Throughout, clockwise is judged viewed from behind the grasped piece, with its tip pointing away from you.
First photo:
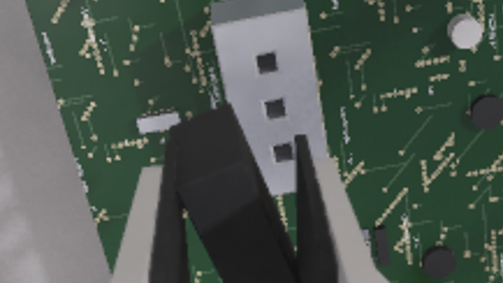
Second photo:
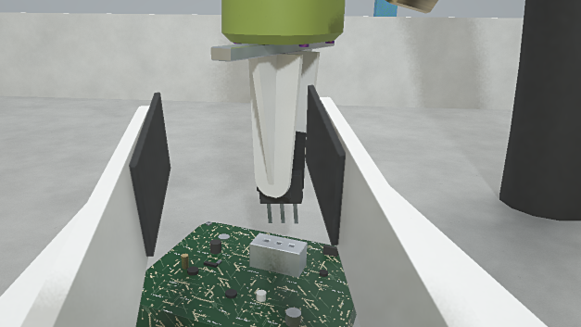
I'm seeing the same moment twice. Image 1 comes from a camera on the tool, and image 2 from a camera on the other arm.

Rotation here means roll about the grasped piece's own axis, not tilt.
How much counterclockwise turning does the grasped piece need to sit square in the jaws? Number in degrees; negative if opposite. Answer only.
-19

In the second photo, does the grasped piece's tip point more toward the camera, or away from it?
away

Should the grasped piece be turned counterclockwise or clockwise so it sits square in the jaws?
clockwise
